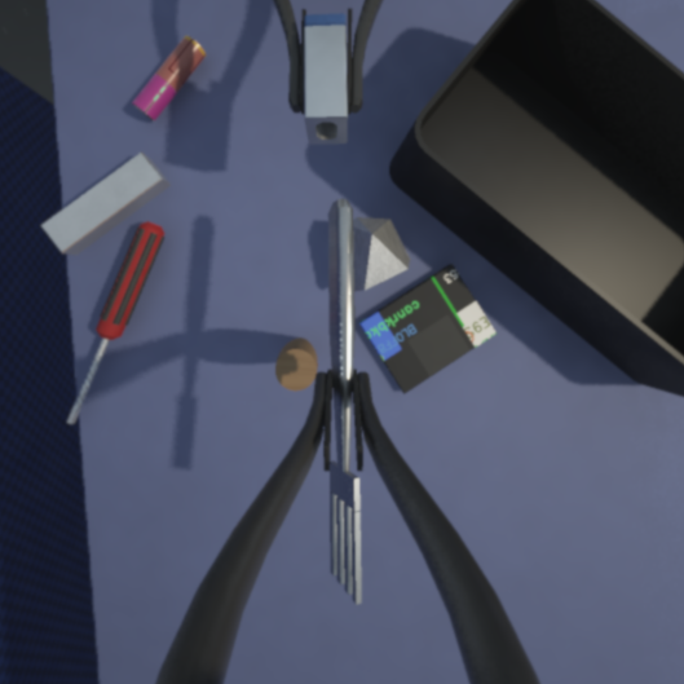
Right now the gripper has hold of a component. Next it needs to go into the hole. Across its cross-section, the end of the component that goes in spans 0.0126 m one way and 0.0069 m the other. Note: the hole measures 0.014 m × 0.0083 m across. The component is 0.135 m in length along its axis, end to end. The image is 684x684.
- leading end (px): (340, 201)
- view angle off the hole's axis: 62°
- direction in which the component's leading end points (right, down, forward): [-0.01, -0.99, 0.13]
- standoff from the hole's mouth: 27.1 mm
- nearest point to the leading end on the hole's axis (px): (327, 199)
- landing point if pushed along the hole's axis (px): (339, 135)

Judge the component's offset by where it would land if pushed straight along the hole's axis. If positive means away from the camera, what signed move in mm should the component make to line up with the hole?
-3.2 mm

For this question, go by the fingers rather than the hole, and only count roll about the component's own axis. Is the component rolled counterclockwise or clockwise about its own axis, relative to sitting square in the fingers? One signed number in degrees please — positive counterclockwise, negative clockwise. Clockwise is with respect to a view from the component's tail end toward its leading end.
-28

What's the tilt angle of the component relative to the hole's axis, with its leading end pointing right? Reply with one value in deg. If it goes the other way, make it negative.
0

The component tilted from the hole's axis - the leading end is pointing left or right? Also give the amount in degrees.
0°

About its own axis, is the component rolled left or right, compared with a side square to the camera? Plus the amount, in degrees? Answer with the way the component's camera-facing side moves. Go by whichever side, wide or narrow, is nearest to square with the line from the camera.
28° right

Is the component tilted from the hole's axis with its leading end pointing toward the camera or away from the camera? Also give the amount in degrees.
0°

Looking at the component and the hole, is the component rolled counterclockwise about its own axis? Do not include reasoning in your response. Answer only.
no
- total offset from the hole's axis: 5.8 mm
